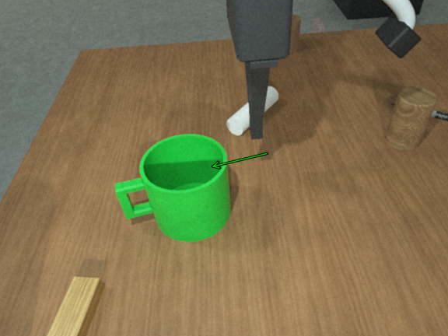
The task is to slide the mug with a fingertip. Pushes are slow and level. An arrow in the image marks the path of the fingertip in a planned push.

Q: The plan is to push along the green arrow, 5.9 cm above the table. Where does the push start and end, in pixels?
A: From (267, 153) to (212, 166)

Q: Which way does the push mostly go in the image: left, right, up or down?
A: left

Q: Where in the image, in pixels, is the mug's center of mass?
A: (184, 193)

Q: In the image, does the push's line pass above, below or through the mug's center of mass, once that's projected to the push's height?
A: Through it

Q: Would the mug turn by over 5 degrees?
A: No
